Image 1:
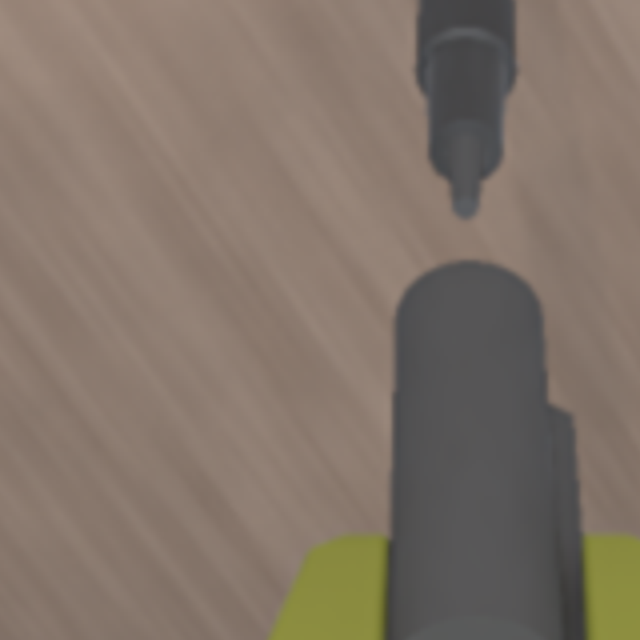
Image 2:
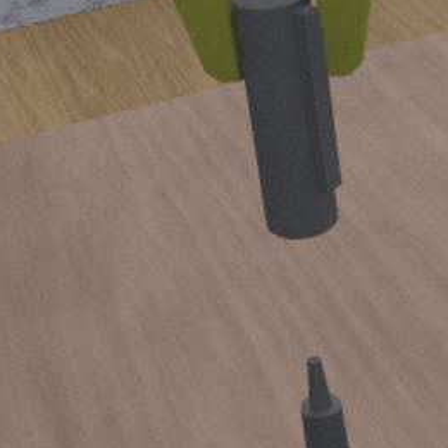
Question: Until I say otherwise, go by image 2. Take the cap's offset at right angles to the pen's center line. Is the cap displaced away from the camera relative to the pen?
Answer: Yes
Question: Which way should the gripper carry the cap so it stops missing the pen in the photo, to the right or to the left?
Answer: It should carry it to the left.
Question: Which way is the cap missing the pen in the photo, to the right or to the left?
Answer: It's missing it to the right.
